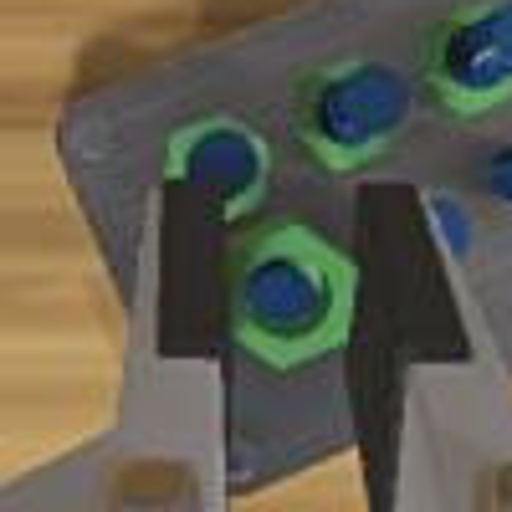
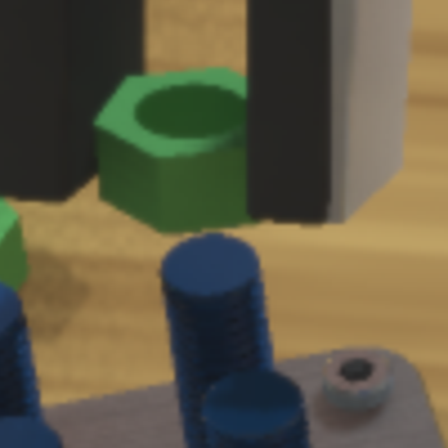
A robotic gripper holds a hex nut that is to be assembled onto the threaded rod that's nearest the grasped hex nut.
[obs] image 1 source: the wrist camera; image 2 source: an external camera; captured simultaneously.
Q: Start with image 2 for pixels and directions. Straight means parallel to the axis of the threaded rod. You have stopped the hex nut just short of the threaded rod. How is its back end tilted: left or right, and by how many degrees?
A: Right, 3.9°
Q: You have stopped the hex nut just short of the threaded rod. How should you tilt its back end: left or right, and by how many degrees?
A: Left, 3.9°
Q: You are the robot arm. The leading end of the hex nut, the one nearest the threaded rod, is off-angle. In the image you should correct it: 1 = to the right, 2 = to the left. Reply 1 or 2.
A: 1
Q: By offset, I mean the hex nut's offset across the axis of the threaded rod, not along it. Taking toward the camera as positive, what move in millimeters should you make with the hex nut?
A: -2.8 mm
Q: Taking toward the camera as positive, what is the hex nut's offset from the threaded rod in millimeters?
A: 2.8 mm
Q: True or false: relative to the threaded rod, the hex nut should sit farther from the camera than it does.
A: True
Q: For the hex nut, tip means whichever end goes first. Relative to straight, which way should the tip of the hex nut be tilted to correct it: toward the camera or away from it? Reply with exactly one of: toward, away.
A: away
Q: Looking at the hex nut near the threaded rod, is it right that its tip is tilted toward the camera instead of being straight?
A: Yes
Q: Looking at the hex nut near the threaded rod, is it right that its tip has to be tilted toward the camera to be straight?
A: No
